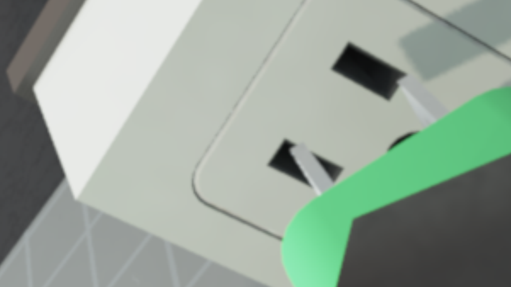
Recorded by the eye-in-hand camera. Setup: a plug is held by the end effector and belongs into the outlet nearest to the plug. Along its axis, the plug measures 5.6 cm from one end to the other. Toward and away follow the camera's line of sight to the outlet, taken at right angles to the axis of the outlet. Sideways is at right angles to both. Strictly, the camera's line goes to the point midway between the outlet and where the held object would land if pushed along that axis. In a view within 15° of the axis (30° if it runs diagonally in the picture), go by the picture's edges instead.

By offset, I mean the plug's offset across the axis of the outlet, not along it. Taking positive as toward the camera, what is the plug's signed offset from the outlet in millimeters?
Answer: +3.6 mm

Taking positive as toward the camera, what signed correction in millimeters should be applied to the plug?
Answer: -3.6 mm

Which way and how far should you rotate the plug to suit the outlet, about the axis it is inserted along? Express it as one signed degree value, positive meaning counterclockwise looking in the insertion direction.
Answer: +27.5°

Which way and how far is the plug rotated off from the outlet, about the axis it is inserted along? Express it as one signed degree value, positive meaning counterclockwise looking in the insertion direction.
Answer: -27.5°

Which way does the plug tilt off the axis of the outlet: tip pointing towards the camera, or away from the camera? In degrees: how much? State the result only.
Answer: away, 2.8°

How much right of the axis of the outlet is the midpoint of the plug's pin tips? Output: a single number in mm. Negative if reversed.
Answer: -1.3
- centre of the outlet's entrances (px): (372, 138)
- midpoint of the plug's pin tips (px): (384, 171)
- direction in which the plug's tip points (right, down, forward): [-0.21, -0.35, 0.91]
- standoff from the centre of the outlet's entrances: 11.4 mm
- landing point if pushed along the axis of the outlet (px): (345, 125)
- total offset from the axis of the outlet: 3.8 mm
